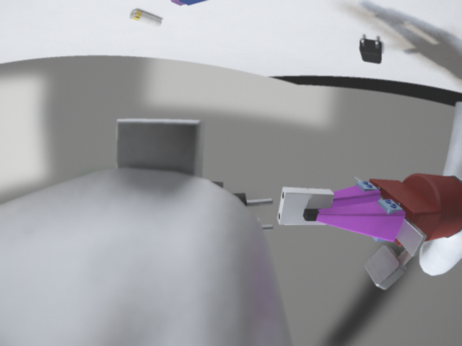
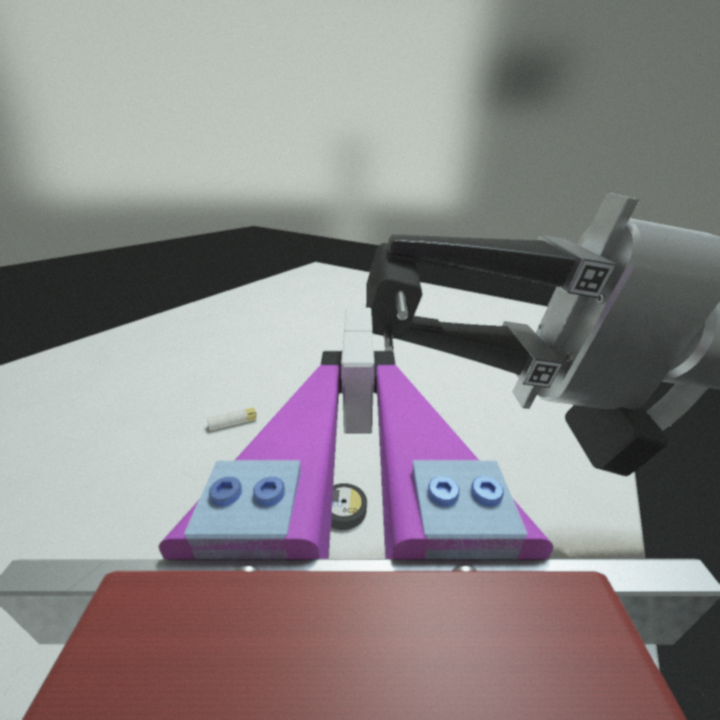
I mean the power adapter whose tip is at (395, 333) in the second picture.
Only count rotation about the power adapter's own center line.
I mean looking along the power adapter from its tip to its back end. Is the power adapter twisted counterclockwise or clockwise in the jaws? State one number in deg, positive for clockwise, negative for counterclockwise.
5
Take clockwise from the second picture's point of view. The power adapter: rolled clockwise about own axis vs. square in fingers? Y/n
yes
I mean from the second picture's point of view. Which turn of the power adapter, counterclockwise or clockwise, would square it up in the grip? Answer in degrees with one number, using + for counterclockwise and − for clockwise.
5
